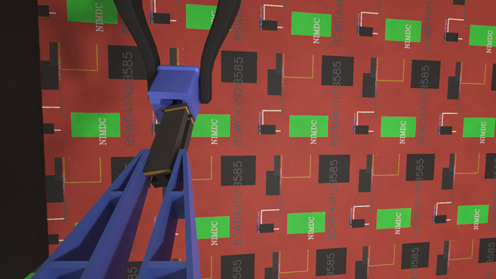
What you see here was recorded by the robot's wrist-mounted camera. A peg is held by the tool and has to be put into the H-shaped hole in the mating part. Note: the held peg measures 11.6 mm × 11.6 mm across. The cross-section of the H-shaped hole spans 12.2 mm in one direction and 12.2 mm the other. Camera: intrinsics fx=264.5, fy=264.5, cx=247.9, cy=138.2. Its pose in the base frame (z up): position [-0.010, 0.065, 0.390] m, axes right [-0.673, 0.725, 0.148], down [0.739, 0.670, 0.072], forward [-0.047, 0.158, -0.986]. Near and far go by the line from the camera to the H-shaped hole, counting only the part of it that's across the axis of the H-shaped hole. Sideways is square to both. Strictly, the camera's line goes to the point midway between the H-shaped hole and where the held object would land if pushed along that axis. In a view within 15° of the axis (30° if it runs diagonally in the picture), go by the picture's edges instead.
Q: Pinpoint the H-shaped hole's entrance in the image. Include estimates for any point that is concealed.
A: (172, 108)
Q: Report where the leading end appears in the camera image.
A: (181, 113)
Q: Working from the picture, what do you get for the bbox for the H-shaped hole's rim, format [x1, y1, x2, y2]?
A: [158, 99, 185, 117]
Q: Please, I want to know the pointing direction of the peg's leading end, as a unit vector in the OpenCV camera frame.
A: [0.00, -0.68, 0.73]
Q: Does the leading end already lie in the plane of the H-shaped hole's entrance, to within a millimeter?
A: No
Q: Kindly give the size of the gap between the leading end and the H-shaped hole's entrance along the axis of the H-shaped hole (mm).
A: 3.3 mm
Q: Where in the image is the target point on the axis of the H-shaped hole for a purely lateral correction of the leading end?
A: (170, 112)
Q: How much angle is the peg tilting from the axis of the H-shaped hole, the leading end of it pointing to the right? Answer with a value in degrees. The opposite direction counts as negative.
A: -1
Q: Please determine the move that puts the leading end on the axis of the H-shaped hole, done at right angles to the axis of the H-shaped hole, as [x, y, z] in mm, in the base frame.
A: [3.4, -4.1, -1.0]
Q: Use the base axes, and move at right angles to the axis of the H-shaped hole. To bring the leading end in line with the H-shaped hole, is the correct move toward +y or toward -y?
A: -y
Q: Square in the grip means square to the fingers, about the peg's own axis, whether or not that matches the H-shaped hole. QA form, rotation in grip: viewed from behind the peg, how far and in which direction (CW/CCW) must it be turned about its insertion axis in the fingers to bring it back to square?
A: 12° CW
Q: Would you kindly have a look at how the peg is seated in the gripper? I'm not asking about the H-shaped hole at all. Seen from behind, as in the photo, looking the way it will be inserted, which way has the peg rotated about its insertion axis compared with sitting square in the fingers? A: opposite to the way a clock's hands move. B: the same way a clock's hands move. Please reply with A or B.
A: A
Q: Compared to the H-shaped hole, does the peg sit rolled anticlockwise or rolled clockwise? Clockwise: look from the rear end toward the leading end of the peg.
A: Anticlockwise
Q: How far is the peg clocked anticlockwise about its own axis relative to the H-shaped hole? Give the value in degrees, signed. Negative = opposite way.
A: 12
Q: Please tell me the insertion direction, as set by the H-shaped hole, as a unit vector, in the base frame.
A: [-0.62, -0.34, -0.71]
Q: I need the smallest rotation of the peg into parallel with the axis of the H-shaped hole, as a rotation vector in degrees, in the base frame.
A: [-1, 5, -1]
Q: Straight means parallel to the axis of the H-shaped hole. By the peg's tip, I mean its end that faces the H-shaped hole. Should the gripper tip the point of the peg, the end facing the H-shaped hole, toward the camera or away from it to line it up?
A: Toward the camera
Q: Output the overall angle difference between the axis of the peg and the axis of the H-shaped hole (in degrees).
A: 6 degrees
